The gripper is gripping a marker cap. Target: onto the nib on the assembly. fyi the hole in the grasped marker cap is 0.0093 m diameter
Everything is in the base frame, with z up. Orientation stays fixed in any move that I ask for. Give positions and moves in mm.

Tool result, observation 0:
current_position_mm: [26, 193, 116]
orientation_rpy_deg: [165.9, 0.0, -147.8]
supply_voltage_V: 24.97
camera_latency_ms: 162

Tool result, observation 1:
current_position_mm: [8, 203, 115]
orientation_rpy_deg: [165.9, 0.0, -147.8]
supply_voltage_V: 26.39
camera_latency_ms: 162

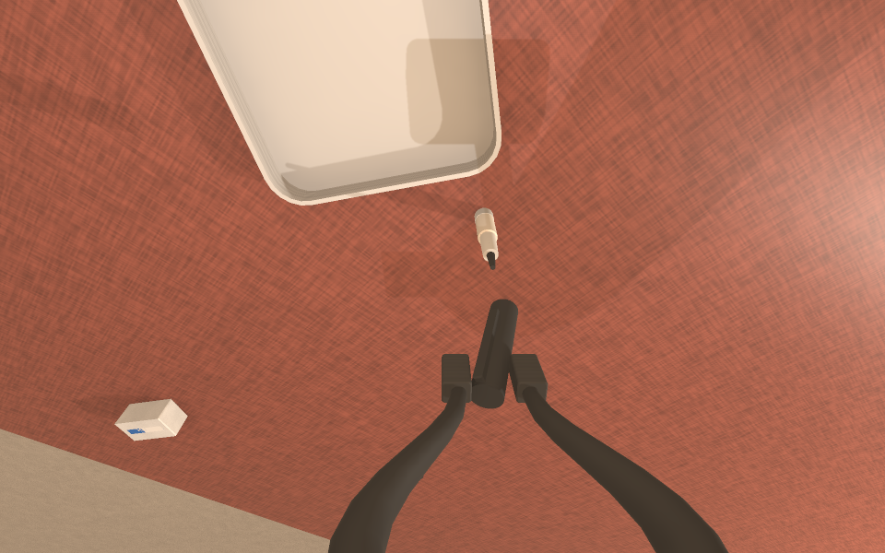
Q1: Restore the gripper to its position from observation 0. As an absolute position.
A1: [26, 193, 116]
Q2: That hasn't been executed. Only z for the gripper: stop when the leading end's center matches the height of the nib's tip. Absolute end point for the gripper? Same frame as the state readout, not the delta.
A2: [8, 203, 84]
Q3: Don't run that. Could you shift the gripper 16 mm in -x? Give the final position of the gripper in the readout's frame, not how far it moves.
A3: [-8, 203, 115]
